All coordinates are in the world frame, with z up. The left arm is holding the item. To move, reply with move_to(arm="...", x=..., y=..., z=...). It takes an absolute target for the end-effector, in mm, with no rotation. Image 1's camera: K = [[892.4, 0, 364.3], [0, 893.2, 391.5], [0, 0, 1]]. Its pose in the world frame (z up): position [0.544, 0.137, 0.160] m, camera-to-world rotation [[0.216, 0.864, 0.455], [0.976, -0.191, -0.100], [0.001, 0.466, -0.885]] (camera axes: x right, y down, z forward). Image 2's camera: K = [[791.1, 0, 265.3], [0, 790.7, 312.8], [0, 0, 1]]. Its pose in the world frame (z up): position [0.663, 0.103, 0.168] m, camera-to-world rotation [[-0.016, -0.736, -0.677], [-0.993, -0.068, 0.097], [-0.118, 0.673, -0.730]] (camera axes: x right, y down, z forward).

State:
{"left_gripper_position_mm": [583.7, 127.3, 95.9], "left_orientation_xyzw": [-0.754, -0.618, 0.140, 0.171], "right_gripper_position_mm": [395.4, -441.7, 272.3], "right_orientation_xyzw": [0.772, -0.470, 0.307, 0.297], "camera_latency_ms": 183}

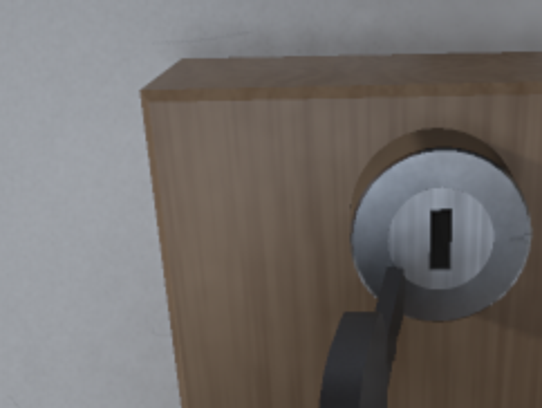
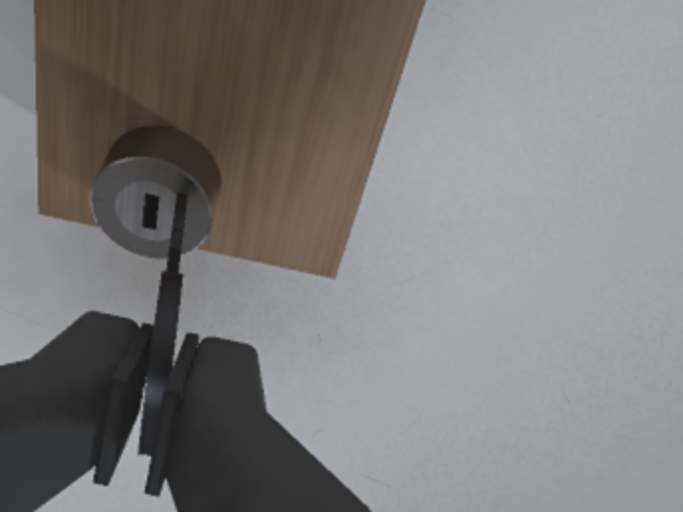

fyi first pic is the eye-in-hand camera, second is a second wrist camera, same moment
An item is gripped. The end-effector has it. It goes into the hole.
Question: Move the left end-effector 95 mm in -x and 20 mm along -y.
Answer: move_to(arm="left", x=488.7, y=107.3, z=95.9)

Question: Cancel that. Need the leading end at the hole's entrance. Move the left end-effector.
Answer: move_to(arm="left", x=579.5, y=133.7, z=94.7)
